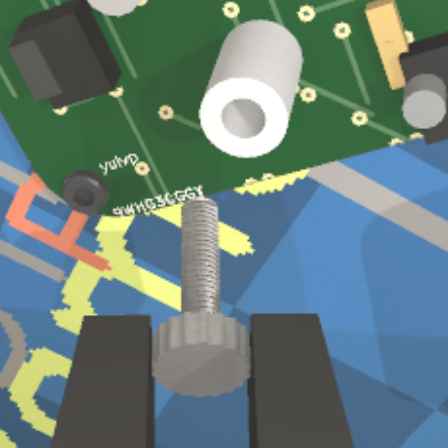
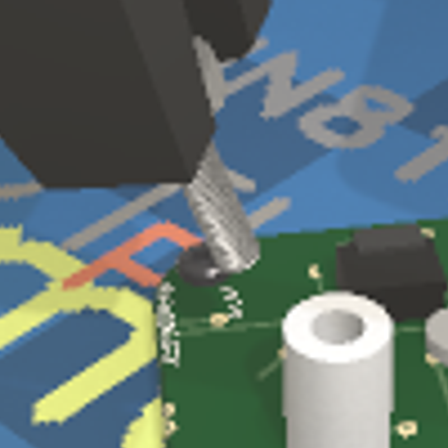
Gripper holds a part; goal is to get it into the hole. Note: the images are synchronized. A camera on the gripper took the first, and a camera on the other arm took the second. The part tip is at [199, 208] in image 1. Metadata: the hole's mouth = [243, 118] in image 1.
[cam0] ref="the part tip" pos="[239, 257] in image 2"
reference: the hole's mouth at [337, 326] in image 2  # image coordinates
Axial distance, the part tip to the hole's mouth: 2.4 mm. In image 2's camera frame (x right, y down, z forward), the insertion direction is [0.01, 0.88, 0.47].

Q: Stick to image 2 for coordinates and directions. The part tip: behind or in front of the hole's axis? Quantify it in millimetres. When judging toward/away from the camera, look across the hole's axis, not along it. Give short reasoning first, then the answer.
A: Image 2: tip at [239, 257], hole at [337, 326]
Image 1: tip at [199, 208], hole at [243, 118]
Let g be the gap along the axis, d the offset away from image 2's camera, and s the offset to the right in image 2
s ≈ -8.1 mm
In image 2 it looks 5.8 mm out along the axis: 0.78 g + 0.62 d + 0.02 s = 5.8
In image 1 it looks -1.6 mm across the axis (right is positive): -0.86 d - 0.51 s = -1.6
Solving: g = 2.3 mm, d = 6.7 mm
Answer: 6.7 mm behind

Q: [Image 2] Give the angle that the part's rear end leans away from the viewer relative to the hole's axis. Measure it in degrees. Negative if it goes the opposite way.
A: -6

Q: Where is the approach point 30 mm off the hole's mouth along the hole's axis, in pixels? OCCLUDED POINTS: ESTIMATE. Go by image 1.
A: [187, 303]

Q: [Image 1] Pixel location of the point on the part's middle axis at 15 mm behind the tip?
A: [200, 324]

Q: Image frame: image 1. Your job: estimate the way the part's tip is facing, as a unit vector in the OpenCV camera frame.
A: [0.00, -0.84, 0.54]

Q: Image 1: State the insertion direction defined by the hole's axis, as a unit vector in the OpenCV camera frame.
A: [0.18, -0.67, 0.72]

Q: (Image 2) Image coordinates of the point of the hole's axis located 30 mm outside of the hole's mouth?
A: [335, 1]

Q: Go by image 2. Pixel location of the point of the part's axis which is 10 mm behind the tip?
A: [199, 170]

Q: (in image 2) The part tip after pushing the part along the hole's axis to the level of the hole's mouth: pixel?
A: [240, 280]

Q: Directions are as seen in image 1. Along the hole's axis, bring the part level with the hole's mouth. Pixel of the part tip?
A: [204, 195]

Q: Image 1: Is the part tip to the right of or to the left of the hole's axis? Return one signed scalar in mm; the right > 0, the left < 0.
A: -1.5

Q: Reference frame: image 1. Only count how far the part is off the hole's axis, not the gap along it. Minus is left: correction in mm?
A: 1.5 mm

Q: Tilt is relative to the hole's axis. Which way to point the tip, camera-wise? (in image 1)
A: Away from the camera.

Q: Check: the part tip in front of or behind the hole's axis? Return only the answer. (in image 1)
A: Behind

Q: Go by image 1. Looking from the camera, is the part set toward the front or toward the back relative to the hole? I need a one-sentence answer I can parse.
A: It is set toward the back.

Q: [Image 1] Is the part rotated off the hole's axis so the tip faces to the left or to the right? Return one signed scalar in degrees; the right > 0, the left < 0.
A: -14

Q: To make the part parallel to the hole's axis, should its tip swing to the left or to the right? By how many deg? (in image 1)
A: 14° right
